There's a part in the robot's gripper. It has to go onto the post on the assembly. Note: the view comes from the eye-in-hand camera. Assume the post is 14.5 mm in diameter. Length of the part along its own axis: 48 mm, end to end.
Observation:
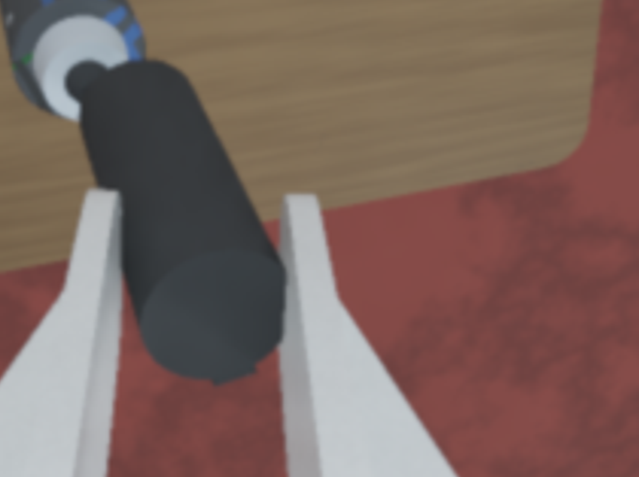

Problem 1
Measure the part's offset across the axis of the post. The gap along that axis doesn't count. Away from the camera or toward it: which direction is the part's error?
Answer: Away from the camera.
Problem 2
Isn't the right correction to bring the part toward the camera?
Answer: Yes
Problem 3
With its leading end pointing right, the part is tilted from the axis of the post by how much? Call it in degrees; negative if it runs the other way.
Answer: 0
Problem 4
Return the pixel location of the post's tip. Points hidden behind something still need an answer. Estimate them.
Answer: (92, 96)
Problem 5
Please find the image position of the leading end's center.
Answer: (138, 112)
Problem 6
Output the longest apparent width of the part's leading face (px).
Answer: 121 px
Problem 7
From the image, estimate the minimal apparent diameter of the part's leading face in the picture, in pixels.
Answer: 104 px
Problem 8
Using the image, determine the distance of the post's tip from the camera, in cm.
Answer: 16.7 cm
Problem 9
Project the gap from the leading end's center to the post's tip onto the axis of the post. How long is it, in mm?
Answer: 2.4 mm
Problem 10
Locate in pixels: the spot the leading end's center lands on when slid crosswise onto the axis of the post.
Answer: (95, 104)
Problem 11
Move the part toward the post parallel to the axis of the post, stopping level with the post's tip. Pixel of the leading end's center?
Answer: (135, 104)
